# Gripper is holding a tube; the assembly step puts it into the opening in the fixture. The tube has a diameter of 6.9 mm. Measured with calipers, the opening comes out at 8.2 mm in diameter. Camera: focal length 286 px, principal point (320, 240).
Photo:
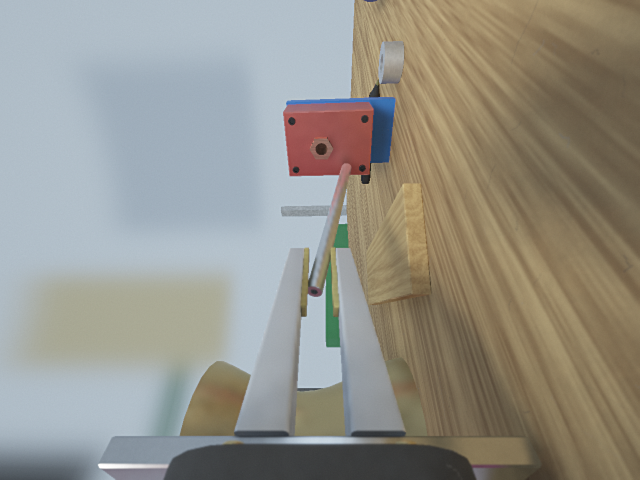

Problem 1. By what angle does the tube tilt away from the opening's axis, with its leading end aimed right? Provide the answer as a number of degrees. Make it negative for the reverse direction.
10
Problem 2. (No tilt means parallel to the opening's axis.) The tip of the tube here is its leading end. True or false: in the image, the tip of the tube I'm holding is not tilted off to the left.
True
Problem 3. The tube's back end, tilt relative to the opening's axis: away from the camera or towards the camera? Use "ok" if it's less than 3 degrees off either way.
away
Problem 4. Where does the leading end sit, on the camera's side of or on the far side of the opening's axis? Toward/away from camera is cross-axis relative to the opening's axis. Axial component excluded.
far side
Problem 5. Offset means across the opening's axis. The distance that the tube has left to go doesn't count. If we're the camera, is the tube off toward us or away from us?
away from us
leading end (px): (346, 167)
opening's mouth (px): (321, 149)
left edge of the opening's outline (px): (315, 149)
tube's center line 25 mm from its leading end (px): (341, 186)
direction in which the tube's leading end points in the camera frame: [0.19, -0.64, 0.74]
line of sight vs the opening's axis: 17 degrees
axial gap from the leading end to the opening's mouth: 3.0 mm
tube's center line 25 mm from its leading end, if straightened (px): (348, 182)
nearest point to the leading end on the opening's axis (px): (321, 150)
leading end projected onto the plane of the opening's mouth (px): (346, 166)
